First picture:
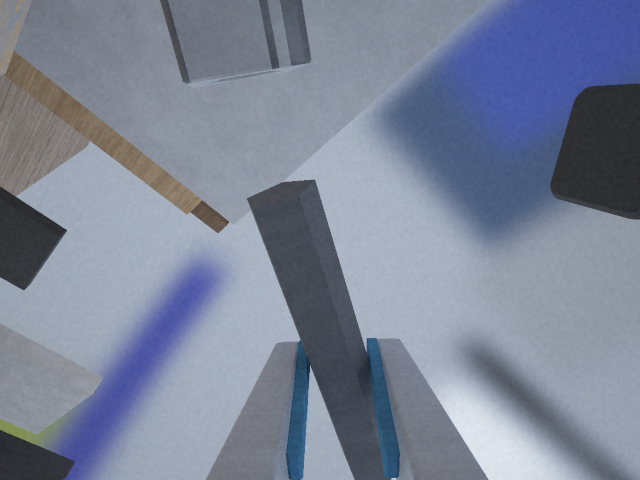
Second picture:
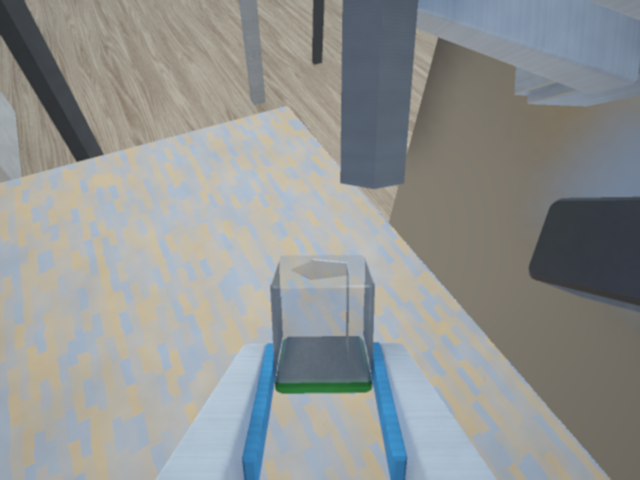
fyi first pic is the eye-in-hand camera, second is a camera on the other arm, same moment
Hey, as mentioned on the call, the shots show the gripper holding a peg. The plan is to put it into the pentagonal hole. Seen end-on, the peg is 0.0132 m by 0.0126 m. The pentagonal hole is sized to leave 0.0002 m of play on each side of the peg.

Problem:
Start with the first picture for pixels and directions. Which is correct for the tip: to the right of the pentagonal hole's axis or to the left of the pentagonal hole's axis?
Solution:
Right
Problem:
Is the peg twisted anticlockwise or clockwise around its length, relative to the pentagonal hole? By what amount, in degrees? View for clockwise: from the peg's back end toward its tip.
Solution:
15° anticlockwise
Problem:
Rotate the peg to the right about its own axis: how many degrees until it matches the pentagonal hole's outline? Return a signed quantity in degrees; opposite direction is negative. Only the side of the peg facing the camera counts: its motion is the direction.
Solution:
15
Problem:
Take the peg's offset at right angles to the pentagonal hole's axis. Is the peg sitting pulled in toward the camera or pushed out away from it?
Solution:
Pulled in toward the camera, 11 mm.
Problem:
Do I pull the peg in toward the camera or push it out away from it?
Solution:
Push it out away from the camera, 11 mm.
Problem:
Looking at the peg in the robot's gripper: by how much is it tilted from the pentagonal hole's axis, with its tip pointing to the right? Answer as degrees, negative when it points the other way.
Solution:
-7
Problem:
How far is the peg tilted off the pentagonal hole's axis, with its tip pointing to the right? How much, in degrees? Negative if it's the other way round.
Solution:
-7
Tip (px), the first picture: [279, 192]
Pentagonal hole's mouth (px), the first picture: [245, 76]
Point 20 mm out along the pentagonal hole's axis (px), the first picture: [269, 182]
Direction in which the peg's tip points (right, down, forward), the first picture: [-0.27, -0.88, -0.39]
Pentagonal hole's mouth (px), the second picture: [322, 268]
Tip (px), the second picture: [371, 181]
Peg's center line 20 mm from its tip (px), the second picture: [375, 78]
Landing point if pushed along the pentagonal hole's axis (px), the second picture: [369, 268]
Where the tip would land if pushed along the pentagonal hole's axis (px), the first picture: [253, 72]
